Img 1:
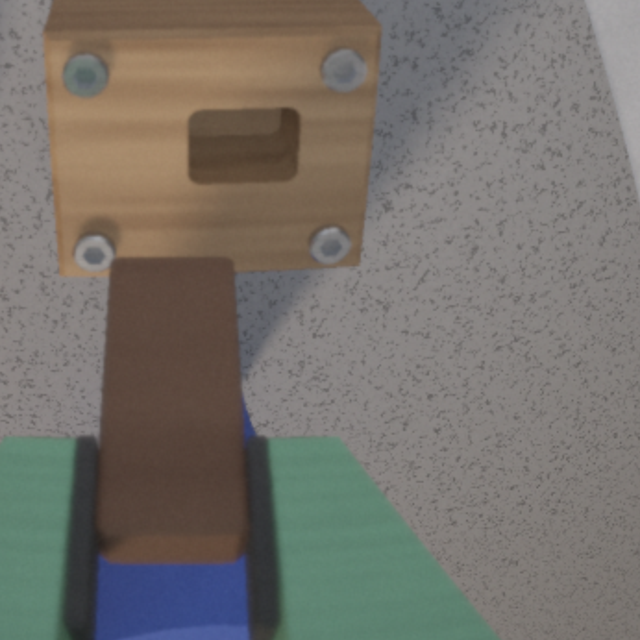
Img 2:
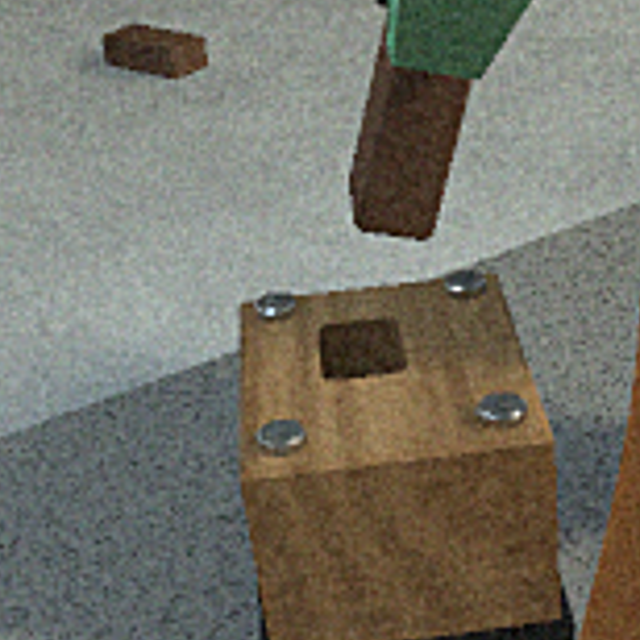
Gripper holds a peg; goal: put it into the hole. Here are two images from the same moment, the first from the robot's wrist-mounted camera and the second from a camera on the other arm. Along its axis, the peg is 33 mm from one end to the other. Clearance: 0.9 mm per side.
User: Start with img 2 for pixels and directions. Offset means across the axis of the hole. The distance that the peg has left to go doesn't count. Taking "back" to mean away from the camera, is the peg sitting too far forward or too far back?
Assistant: too far forward

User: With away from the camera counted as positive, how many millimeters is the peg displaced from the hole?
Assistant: -10.6 mm

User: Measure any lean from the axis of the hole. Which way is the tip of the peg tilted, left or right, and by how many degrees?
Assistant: Left, 17 degrees

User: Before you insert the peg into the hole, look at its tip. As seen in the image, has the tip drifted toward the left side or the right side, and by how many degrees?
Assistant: The left side, 17 degrees

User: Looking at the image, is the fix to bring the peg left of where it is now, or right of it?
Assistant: The fix is to bring it left.

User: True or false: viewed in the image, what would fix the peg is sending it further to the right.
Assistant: False

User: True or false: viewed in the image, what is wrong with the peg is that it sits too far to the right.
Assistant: True
